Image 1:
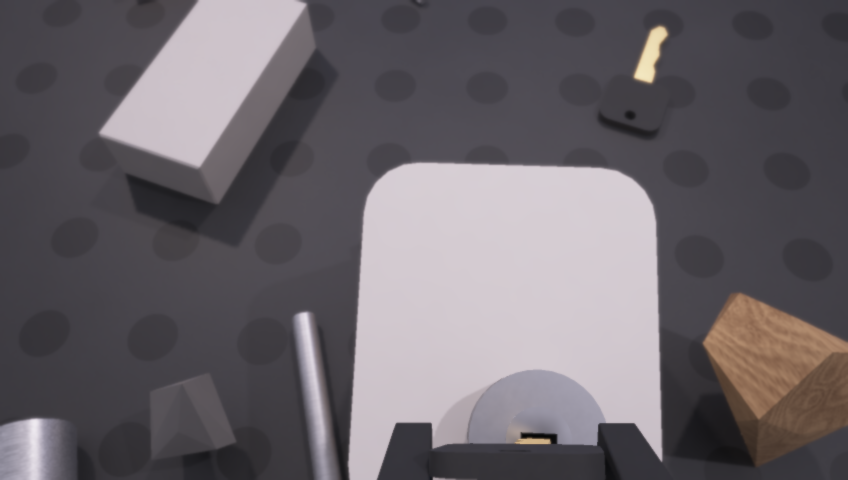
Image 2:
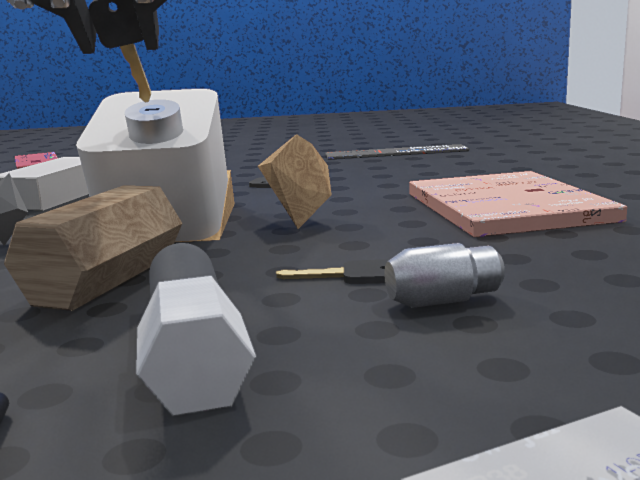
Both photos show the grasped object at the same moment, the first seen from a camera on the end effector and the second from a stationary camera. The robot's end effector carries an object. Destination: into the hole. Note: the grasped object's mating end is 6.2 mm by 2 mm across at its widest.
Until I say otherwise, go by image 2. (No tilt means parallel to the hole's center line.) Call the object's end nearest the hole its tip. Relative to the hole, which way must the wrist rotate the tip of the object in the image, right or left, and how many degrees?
Left, 9 degrees

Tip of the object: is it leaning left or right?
Right.

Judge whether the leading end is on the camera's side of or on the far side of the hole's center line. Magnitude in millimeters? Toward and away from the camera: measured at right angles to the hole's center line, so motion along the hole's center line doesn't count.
0.2 mm to the camera's side
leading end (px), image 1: (533, 444)
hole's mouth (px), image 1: (538, 440)
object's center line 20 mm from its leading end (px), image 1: (526, 451)
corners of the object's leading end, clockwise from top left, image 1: (527, 438), (538, 438), (538, 450), (528, 450)
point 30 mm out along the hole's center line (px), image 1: (563, 451)
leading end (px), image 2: (147, 101)
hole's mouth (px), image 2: (152, 109)
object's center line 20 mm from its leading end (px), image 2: (132, 60)
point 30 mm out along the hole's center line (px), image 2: (140, 46)
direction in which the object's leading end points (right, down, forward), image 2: [0.19, 0.82, 0.54]
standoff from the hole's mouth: 4.3 mm
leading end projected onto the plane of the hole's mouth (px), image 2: (148, 110)
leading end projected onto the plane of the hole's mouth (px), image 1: (530, 443)

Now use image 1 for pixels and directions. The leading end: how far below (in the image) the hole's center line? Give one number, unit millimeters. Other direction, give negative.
+0.5

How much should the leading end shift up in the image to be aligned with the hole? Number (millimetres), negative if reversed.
+0.5
